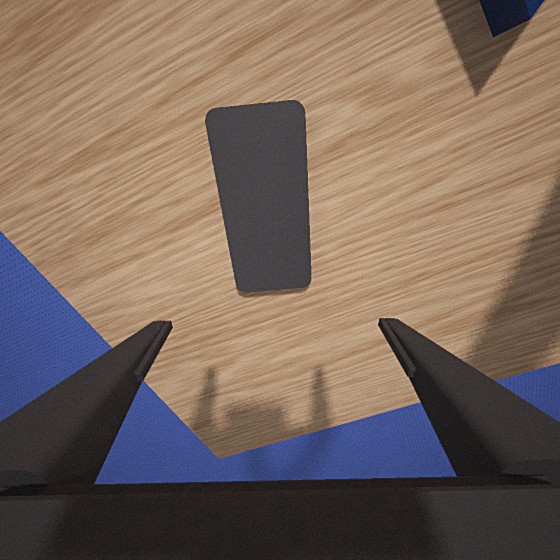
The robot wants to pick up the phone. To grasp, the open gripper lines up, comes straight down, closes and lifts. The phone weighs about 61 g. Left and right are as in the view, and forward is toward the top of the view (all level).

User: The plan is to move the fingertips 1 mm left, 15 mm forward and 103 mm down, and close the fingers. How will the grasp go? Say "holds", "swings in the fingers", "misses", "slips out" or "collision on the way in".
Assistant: holds

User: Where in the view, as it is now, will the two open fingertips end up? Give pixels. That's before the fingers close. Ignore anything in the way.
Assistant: (211, 230) and (335, 229)

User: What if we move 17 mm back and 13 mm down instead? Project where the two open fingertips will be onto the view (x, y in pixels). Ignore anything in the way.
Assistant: (186, 333) and (364, 331)

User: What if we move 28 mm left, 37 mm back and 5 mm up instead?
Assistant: (128, 387) and (316, 384)

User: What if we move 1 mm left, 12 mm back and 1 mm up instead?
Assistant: (174, 344) and (372, 341)
